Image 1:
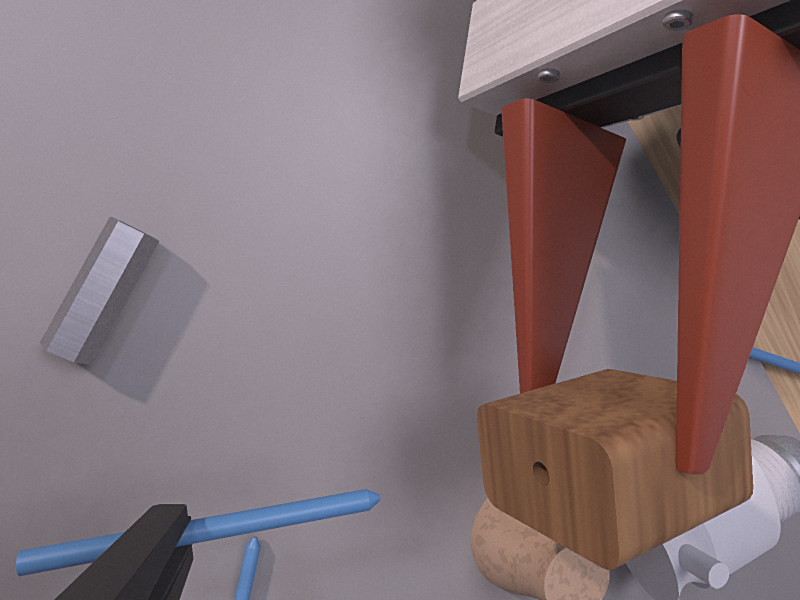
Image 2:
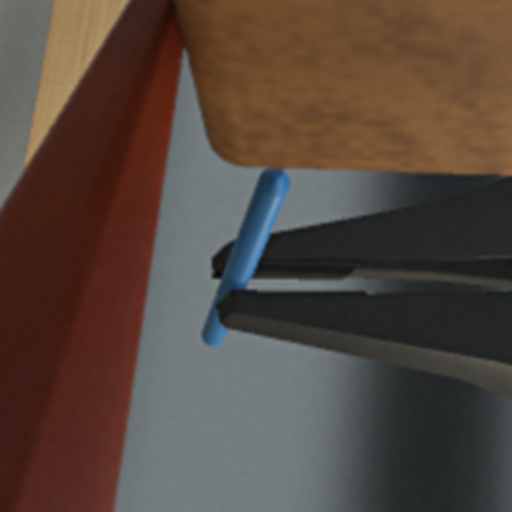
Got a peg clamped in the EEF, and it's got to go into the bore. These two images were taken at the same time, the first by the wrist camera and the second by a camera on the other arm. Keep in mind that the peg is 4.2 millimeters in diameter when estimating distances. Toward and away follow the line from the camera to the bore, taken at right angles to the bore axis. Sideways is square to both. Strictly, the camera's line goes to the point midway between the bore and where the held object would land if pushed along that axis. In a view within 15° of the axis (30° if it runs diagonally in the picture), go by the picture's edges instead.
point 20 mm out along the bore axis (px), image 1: (458,504)
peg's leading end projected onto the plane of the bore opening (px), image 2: (263,59)
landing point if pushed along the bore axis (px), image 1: (494,458)
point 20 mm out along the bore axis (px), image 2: (401,155)
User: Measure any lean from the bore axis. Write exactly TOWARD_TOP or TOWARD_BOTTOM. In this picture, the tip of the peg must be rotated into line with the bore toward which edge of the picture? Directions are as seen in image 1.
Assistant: TOWARD_TOP
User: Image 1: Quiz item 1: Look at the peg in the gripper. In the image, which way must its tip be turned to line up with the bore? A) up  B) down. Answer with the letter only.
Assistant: A
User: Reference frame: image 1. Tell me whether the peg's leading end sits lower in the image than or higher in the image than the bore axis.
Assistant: higher
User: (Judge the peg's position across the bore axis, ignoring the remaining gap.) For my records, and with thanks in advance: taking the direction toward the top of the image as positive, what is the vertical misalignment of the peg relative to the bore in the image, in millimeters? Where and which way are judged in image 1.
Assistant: +6.0 mm
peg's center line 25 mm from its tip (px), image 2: (247,248)
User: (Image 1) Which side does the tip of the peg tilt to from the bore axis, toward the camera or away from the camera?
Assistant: toward
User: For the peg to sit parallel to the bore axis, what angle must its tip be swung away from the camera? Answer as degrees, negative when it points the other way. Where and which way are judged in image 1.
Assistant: 10.5
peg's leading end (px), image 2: (277,173)
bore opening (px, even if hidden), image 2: (409,72)
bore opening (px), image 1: (541,473)
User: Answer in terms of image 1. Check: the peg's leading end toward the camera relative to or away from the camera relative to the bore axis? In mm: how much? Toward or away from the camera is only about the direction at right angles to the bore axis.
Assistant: 14.2 mm away
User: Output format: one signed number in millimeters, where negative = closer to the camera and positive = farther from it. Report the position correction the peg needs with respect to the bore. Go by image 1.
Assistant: -14.2
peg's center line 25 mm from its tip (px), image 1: (251,520)
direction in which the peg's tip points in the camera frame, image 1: [0.96, -0.09, 0.26]
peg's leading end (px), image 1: (379,497)
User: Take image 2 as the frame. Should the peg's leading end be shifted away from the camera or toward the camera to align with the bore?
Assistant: toward
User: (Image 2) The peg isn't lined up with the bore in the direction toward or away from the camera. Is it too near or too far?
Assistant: Too far
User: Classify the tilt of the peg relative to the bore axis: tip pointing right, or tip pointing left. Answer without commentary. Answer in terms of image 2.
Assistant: right
